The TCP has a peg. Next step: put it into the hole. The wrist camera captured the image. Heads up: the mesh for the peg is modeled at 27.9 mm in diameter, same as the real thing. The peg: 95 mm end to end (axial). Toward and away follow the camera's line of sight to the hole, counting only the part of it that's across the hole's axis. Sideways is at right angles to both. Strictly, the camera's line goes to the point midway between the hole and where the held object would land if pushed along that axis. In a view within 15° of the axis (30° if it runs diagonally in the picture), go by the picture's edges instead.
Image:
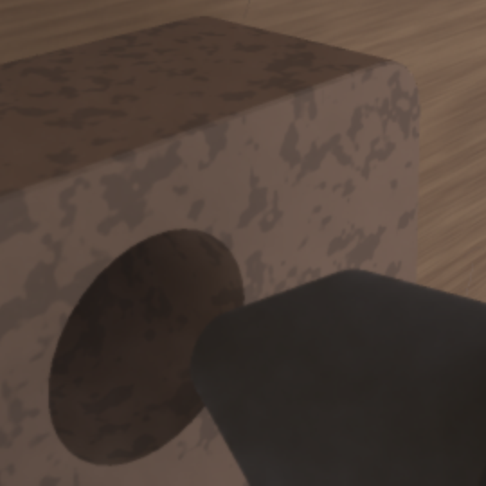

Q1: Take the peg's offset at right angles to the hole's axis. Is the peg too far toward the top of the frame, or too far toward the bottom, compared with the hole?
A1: Too far toward the top
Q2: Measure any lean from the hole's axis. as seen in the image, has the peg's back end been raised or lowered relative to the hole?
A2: it's been raised.
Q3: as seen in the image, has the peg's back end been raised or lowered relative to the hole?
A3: it's been raised.
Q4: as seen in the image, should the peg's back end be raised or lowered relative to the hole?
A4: it should be lowered.
